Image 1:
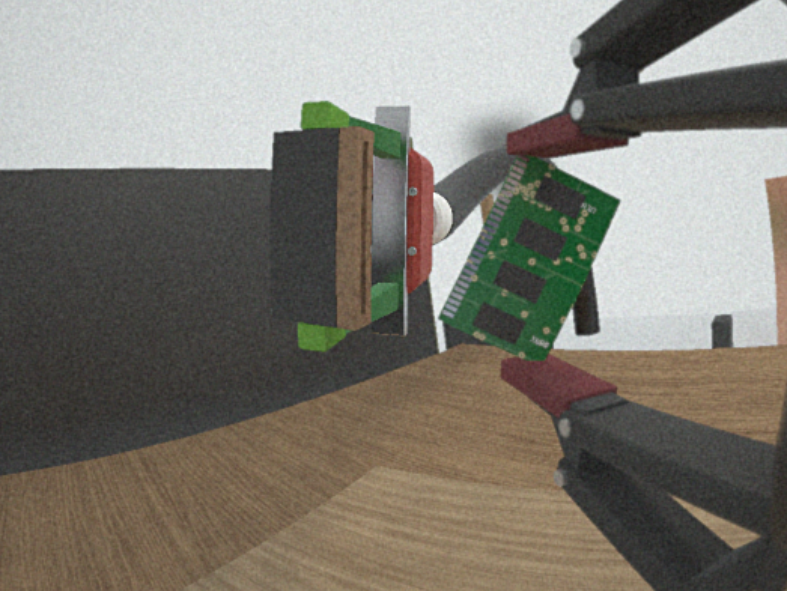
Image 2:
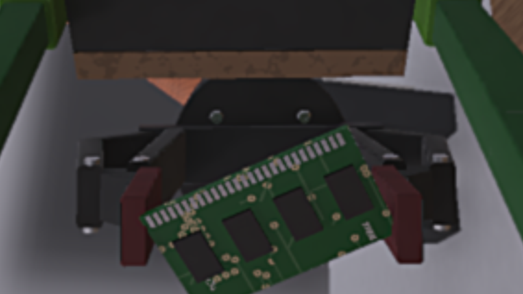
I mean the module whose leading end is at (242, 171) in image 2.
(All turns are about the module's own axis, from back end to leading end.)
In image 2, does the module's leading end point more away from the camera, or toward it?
Toward
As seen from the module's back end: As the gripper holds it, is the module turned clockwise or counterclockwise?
Clockwise
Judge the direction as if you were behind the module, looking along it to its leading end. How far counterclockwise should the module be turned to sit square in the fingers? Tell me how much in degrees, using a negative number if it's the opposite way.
4
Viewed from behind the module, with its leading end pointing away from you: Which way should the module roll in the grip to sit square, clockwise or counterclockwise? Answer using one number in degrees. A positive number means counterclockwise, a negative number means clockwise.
4
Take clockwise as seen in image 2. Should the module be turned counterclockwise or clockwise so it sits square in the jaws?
Clockwise
